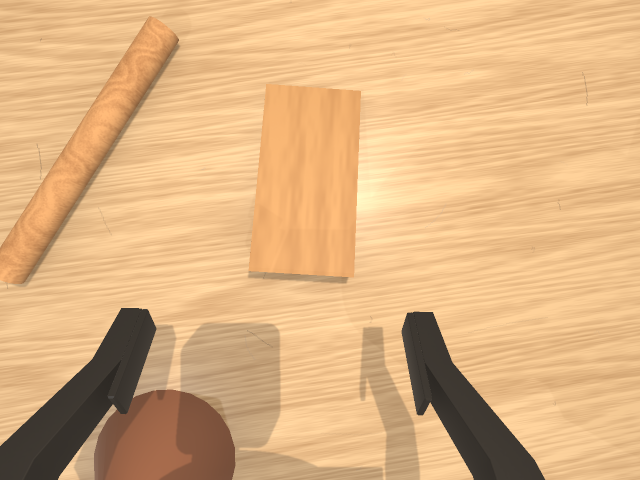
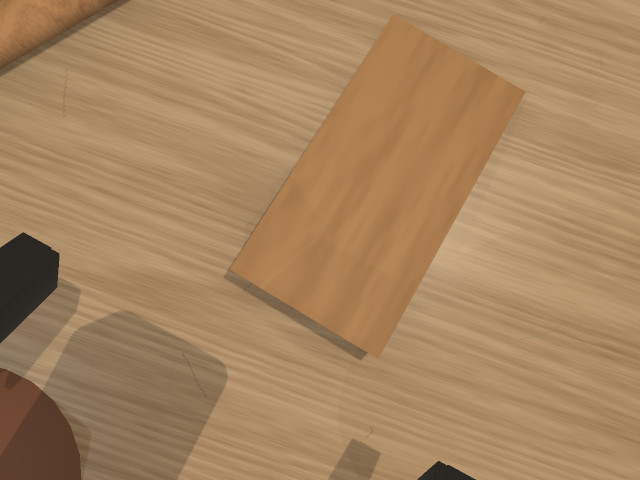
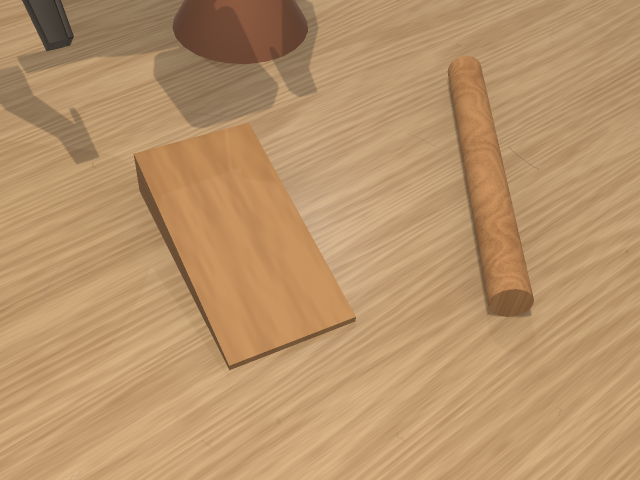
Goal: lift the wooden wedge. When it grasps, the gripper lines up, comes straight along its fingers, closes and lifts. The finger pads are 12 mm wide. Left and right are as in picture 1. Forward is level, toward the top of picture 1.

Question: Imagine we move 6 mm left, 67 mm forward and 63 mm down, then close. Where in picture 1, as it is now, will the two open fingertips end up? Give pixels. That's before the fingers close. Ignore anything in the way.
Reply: (191, 167) and (362, 171)

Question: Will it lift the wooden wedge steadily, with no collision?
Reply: Yes
